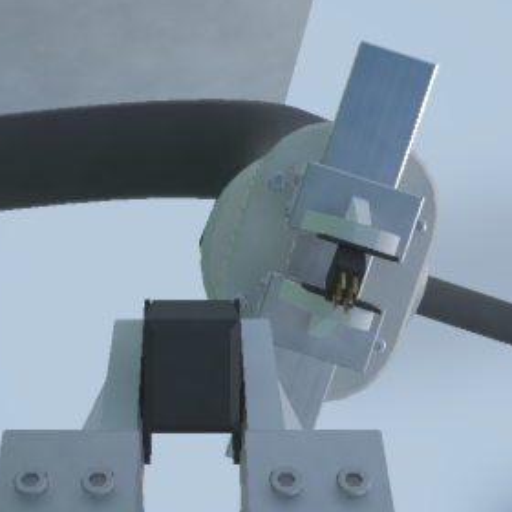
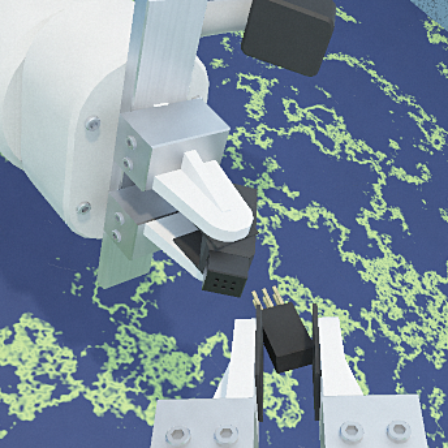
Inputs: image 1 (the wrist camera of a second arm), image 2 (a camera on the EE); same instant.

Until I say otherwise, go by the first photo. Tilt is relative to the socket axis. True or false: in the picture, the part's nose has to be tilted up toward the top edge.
True
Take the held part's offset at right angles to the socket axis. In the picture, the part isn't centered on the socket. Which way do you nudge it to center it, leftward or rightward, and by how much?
Leftward, 31.0 mm
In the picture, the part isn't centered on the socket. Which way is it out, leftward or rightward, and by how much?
Rightward, 31.0 mm
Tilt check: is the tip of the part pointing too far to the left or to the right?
left
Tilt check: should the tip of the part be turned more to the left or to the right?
right
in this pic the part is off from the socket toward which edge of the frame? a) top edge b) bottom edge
a
